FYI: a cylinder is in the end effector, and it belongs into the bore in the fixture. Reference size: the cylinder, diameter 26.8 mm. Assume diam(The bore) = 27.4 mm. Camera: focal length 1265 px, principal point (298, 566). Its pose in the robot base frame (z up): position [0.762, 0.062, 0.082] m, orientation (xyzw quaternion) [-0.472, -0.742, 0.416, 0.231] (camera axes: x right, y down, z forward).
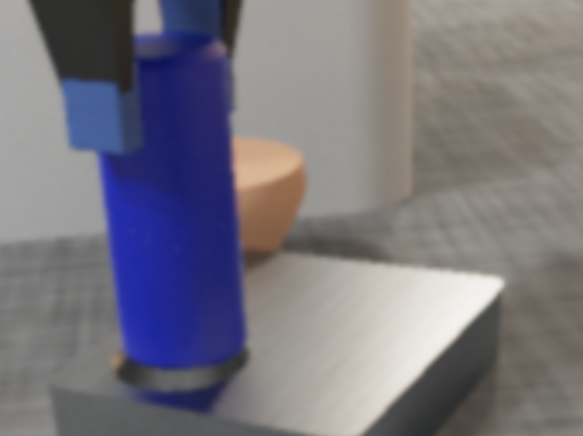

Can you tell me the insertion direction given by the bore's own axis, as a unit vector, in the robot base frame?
[0.00, 0.00, -1.00]
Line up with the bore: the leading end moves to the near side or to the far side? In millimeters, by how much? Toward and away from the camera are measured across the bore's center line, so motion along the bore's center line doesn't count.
2.7 mm to the near side
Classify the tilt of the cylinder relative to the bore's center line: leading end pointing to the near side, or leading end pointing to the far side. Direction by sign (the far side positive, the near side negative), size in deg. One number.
0
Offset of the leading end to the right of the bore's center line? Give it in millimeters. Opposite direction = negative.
1.6
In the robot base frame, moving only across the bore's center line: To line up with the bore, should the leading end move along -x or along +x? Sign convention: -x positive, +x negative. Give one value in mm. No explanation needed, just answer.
-3.1
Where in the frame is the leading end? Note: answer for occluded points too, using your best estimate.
(186, 348)
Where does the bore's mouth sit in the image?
(179, 359)
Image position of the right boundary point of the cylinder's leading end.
(239, 343)
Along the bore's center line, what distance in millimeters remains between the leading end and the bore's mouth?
1.3 mm
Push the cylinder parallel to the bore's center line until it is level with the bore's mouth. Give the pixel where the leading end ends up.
(186, 353)
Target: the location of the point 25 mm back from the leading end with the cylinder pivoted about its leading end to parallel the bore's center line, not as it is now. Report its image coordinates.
(174, 233)
